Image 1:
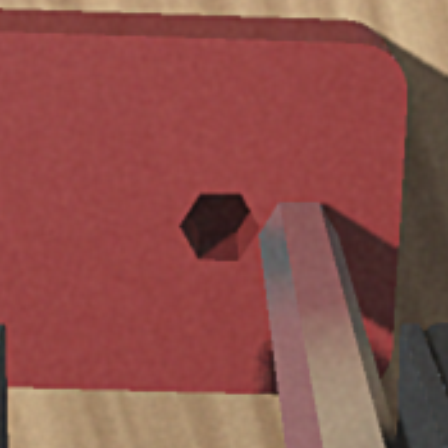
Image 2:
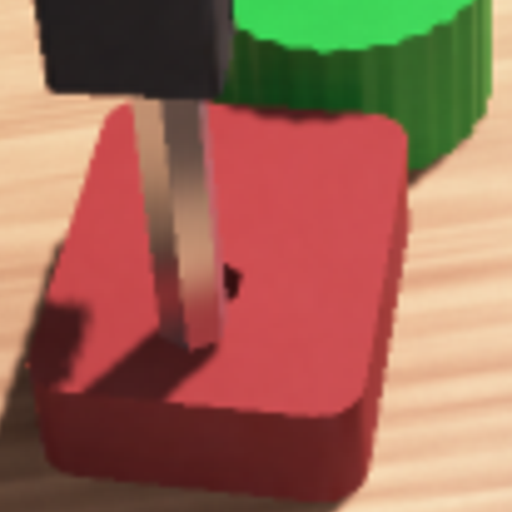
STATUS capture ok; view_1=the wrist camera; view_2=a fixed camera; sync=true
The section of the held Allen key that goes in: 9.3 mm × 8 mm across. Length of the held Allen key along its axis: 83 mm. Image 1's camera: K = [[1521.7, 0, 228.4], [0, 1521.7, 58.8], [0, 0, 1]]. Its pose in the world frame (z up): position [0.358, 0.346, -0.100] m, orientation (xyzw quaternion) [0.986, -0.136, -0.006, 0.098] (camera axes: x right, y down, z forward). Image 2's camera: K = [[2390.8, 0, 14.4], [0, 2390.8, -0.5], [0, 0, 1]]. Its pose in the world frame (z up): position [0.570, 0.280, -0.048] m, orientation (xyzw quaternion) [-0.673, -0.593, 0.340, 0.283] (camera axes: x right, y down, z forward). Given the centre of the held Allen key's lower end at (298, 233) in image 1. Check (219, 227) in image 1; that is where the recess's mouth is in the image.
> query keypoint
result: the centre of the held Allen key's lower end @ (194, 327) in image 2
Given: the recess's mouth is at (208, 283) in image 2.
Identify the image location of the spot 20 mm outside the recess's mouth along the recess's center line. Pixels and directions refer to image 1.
(221, 284)
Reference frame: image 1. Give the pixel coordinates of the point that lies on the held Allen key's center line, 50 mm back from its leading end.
(335, 414)
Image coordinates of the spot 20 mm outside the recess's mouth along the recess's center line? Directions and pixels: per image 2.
(197, 170)
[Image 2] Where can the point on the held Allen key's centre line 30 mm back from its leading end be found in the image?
(175, 154)
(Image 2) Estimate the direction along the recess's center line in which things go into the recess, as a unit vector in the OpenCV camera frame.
[0.12, 0.78, 0.61]
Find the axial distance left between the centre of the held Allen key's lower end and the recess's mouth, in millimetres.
1.1 mm
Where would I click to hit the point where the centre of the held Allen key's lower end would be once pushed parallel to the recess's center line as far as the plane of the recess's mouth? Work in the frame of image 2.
(194, 333)
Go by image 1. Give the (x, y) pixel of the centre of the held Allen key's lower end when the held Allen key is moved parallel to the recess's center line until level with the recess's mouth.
(297, 230)
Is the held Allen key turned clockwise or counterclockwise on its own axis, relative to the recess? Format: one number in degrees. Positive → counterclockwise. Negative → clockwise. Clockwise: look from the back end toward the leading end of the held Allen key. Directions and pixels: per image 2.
2
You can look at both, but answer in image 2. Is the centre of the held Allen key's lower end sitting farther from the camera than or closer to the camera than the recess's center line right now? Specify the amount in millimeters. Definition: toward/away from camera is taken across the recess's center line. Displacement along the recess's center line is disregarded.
closer, 8.9 mm
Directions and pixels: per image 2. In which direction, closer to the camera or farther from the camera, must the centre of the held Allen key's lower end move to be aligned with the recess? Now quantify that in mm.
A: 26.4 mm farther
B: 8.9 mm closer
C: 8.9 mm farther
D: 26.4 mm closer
C
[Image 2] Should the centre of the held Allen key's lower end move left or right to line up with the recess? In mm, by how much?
right, 2.5 mm
